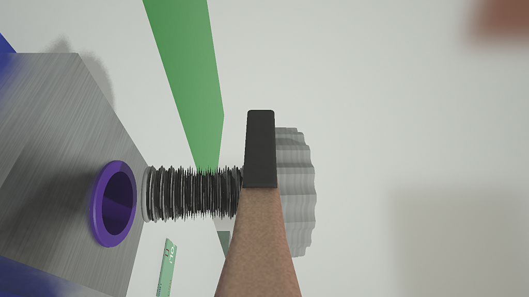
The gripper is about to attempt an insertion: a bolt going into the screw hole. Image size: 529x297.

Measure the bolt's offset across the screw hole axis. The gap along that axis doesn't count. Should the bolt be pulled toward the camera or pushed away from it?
pulled
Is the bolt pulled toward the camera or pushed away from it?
pushed
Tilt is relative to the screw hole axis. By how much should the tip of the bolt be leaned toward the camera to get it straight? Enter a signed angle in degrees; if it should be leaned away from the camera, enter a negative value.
-12°
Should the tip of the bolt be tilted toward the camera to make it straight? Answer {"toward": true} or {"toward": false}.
{"toward": false}
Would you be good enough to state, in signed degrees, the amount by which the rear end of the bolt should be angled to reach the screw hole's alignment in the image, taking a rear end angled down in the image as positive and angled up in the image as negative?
+2°
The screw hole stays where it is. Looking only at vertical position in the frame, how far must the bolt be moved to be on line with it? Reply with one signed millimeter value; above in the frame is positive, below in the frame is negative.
-2.9 mm
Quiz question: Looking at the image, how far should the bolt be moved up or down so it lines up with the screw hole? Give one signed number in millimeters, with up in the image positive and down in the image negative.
-2.9 mm
